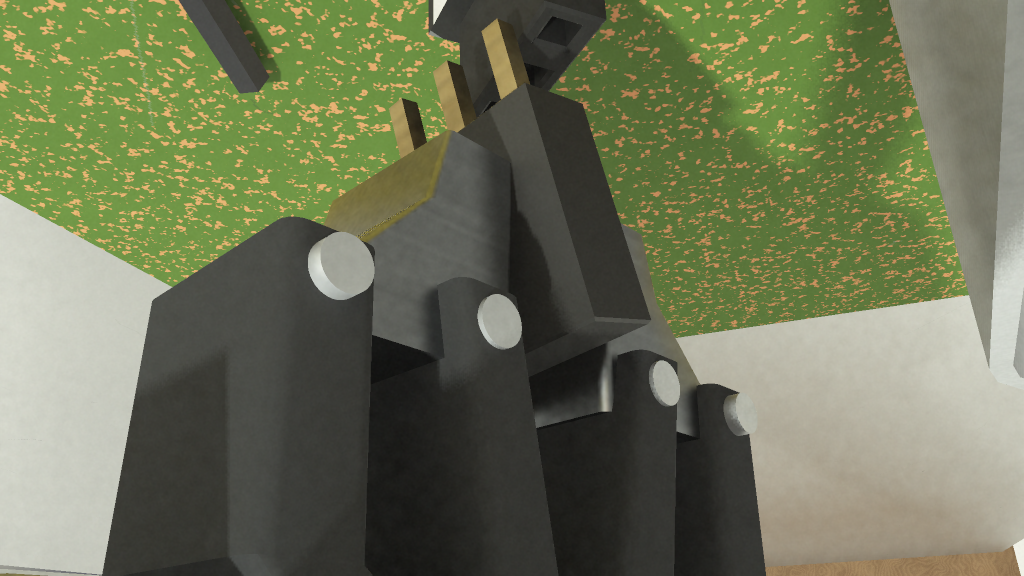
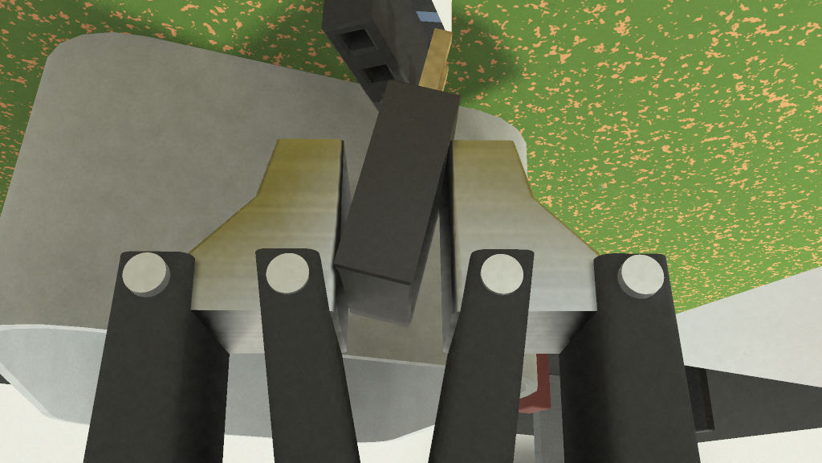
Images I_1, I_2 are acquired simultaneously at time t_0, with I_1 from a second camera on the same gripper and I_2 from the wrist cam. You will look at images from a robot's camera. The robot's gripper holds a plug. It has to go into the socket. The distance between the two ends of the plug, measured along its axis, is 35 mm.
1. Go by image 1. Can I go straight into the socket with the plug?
Not yet. Swing the plug's back end 12 deg left and 6 deg toward the camera, pivoting on its tip. Roll it 21 deg counterclockwise, as seen from its back end. Move the plug 9.1 mm right and 3.6 mm away from the camera. Then push it straight in.
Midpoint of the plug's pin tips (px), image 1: (447, 68)
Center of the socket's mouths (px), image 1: (527, 78)
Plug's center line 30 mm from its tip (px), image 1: (514, 318)
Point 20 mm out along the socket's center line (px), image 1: (535, 230)
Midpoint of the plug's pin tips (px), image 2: (440, 68)
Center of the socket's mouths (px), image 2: (378, 76)
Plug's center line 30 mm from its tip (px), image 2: (386, 263)
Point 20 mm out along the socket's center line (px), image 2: (372, 196)
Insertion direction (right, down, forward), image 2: [0.03, -0.92, 0.40]
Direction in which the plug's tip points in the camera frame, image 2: [0.25, -0.92, 0.31]
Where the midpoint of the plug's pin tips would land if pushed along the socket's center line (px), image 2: (440, 61)
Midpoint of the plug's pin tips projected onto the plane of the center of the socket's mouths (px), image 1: (447, 60)

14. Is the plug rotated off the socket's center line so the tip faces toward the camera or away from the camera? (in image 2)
Toward

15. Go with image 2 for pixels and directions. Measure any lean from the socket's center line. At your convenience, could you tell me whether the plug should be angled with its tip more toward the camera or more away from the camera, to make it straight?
Away
